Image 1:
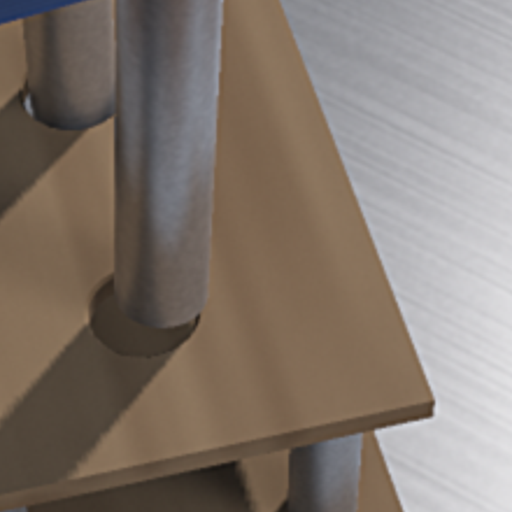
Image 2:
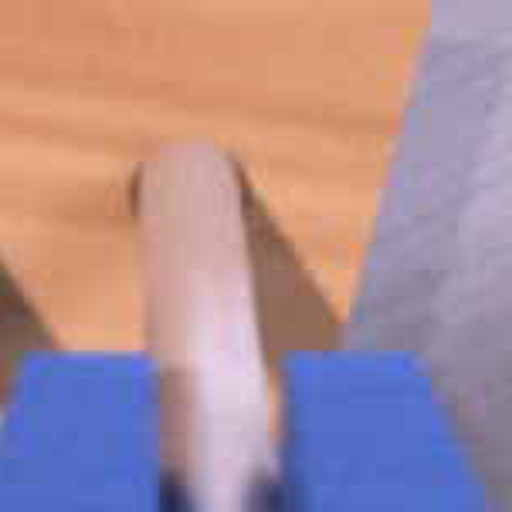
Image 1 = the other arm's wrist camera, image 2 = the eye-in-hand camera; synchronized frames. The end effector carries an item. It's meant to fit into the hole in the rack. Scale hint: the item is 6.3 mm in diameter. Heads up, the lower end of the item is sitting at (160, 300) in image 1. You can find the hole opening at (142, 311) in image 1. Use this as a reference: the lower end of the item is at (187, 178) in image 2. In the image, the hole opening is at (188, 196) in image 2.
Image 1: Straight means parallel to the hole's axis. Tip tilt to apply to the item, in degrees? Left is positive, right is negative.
-2°

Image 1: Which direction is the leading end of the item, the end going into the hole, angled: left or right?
left

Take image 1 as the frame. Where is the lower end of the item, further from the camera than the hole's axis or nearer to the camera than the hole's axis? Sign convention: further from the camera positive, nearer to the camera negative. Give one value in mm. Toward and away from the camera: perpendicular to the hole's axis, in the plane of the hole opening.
0.6

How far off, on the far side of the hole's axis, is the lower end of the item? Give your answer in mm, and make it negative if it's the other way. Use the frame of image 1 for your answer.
0.6

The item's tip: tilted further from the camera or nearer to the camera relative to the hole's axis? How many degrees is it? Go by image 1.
nearer, 2°

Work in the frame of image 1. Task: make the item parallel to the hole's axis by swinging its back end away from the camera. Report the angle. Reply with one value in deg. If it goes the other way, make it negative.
-2

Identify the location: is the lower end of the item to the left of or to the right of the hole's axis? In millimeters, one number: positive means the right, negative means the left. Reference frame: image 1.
1.3

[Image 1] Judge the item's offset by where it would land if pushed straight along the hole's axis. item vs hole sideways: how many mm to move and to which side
1.3 mm, left
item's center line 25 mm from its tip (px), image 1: (168, 21)
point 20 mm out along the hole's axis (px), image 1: (132, 104)
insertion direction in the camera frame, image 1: [0.01, 0.57, 0.82]
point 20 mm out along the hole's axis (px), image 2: (208, 361)
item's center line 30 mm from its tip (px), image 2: (207, 415)
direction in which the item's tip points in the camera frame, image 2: [0.00, -0.48, 0.88]
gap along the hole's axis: 0.3 mm
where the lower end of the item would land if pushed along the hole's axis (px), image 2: (187, 176)
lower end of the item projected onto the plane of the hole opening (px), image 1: (161, 302)
